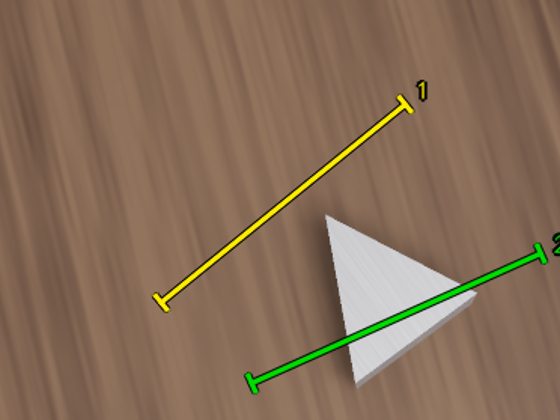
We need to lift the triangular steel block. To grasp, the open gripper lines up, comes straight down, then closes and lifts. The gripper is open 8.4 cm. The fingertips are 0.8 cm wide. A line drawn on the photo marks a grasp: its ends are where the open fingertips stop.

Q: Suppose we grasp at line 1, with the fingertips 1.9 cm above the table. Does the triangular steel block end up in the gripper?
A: No
